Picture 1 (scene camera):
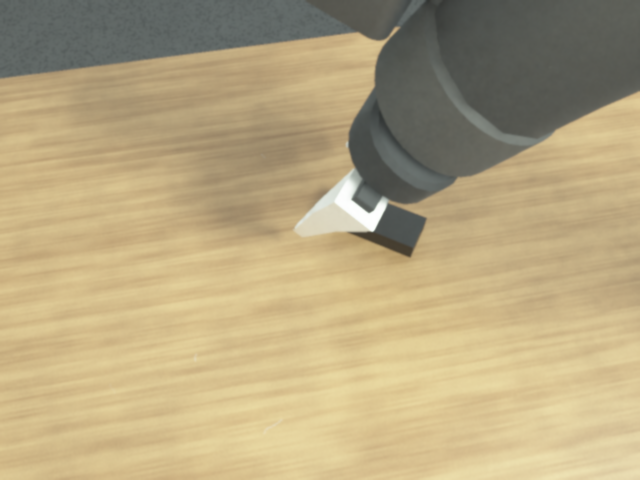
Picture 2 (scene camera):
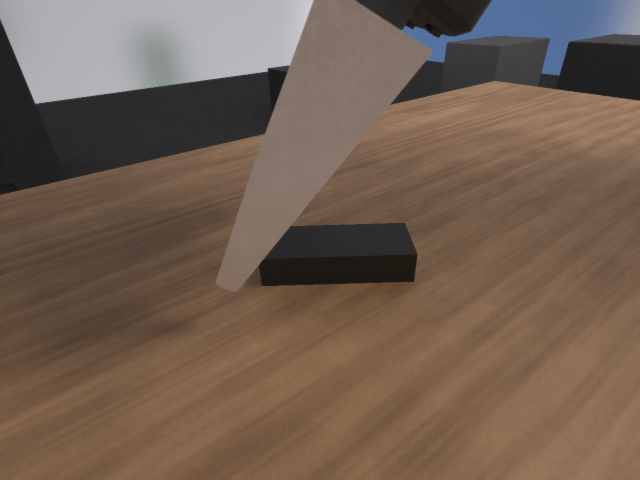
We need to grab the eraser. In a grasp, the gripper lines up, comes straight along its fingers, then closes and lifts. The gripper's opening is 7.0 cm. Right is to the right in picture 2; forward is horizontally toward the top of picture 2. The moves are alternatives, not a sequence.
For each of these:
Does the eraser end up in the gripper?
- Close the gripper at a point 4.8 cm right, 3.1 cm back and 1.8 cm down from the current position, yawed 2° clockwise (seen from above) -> No
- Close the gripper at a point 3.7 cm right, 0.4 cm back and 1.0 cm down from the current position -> Yes
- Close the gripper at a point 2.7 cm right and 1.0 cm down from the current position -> Yes
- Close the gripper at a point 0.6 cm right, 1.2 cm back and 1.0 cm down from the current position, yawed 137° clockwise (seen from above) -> No
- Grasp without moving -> No
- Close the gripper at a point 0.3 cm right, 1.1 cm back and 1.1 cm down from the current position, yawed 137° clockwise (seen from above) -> No
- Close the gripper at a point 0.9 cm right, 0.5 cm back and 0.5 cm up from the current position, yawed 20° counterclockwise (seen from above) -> No
